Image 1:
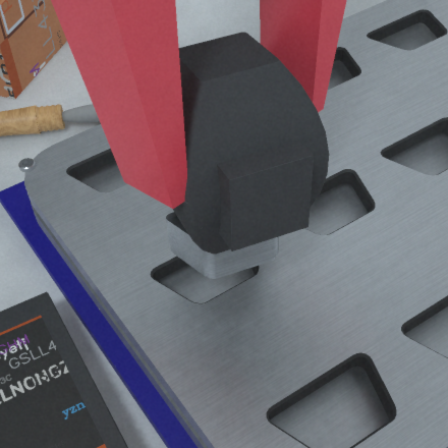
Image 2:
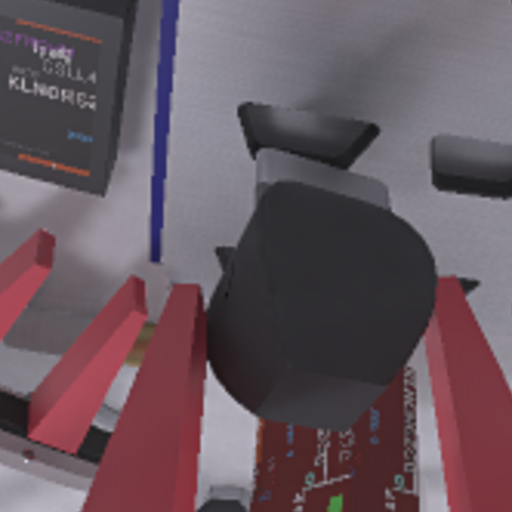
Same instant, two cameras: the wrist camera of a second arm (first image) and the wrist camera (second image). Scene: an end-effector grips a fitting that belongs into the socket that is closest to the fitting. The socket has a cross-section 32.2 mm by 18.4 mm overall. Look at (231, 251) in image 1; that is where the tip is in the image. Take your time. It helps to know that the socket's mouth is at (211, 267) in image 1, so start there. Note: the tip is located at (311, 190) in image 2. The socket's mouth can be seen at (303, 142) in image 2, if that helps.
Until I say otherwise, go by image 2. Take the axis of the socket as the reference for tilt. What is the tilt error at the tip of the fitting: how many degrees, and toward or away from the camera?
7° away from the camera
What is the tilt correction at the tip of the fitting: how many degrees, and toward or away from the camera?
7° toward the camera
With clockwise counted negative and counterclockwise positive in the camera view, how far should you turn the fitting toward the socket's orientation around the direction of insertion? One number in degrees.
+12°
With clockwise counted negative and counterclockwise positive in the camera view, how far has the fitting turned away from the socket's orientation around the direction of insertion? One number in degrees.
-12°
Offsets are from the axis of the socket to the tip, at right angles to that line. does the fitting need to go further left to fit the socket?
yes
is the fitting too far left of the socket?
no
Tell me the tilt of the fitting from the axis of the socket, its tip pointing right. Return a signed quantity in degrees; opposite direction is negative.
-3
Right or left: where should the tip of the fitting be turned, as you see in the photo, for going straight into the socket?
right
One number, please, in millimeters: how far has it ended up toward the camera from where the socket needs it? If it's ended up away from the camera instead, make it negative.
-5.7 mm
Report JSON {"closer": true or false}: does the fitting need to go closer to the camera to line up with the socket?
{"closer": true}
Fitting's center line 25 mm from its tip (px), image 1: (228, 177)
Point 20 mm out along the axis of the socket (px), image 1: (211, 220)
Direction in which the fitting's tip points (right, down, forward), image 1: [0.10, 0.70, 0.71]
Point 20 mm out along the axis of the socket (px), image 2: (299, 207)
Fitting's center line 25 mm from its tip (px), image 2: (314, 271)
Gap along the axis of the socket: 10.0 mm
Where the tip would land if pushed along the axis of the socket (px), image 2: (313, 159)
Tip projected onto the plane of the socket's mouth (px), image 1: (231, 273)
